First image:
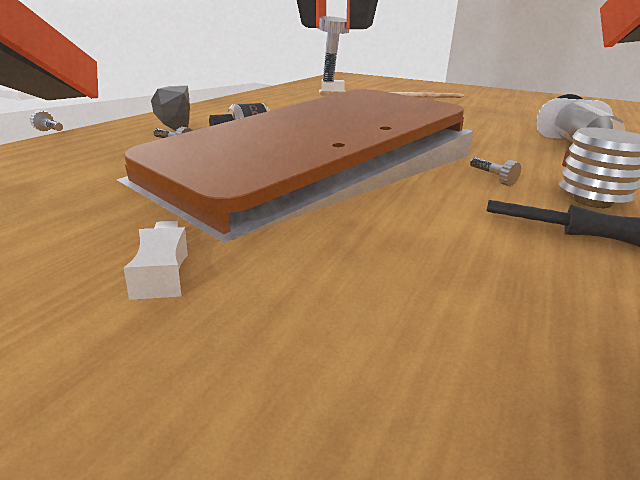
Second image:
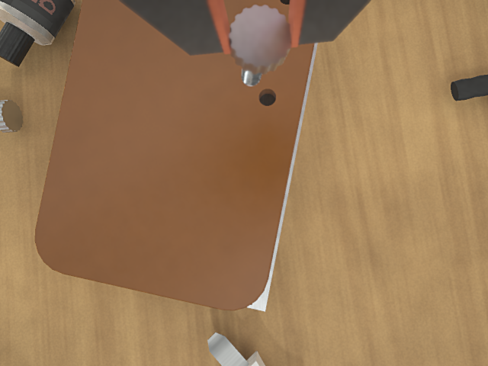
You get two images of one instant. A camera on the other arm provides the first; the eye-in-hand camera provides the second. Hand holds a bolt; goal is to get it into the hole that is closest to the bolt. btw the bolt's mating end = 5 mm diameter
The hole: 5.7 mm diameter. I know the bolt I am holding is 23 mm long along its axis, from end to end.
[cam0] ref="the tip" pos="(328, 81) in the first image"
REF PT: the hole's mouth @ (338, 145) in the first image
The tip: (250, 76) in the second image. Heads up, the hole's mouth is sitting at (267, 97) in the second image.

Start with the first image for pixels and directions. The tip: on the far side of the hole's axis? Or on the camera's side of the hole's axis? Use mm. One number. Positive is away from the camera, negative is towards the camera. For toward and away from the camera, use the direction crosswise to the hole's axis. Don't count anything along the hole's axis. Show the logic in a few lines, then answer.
The first image: tip at (328, 81), hole at (338, 145)
The second image: tip at (250, 76), hole at (267, 97)
Let g be the gap along the axis, d the offset away from the first image's camera, and s the offset to the right in the first image
s ≈ -4.3 mm
In the first image it looks 25.8 mm out along the axis: 0.95 g + 0.32 d = 25.8
In the second image it looks 5.2 mm out along the axis: 0.26 g + 0.84 d + 0.48 s = 5.2
Solving: g = 27.1 mm, d = 0.3 mm
Final answer: 0.3
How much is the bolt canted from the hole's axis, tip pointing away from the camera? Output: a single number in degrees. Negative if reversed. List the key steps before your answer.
If it were straight, the bolt would be seen about 79° from end-on
It's seen about 75° from end-on
Its back end leans 79 - 75 = 4° towards the camera, so its tip points away from the camera
Final answer: 4
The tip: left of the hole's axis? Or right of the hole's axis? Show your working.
Tip at (328, 81), hole at (338, 145)
Gap along the axis ≈ 27.0 mm
Pushed straight in, it lands at (328, 144)
Its miss has a component of 9.8 px left
Scale that way ≈ 2.28 px/mm
Offset = 9.8 / 2.28 = 4.3 mm
Final answer: left
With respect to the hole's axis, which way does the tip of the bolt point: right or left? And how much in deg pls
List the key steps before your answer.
Tip at (328, 81)
20 mm back along its center line: (333, 28)
If it were straight, that would be at (327, 27)
The difference has a component of 6.4 px right
At about 2.59 px/mm, that's 6.4 / 2.59 = 2.5 mm
Its back end leans asin(2.5 / 20) = 7° that way, so its tip points left
Final answer: left, 7°
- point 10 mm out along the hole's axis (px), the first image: (338, 122)
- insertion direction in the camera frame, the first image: [0.02, 0.86, 0.50]
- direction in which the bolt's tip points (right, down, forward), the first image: [-0.10, 0.83, 0.56]
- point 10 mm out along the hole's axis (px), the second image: (267, 88)
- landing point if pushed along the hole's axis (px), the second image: (255, 103)
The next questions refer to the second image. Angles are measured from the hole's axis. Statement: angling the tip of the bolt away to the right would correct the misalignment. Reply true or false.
true
